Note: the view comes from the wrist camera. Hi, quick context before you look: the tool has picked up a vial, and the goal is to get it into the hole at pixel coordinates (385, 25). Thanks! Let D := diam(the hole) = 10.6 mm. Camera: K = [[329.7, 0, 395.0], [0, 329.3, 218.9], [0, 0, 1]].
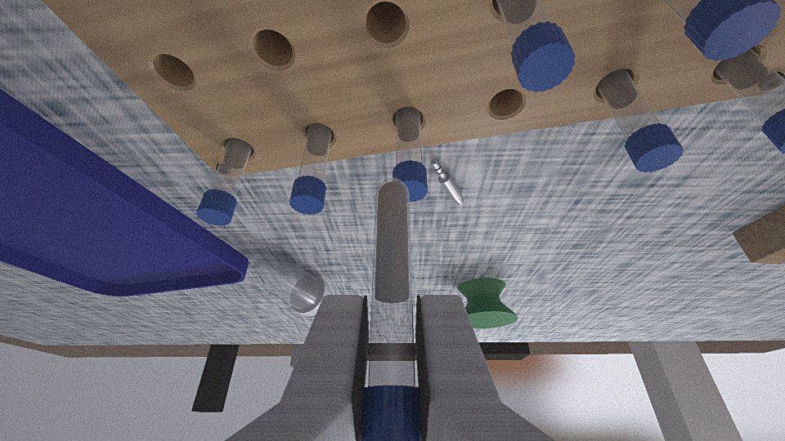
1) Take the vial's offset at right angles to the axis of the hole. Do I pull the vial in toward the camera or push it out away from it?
Pull it in toward the camera, 20.3 mm.
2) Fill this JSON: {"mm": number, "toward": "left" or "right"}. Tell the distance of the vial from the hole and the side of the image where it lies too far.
{"mm": 2.4, "toward": "right"}
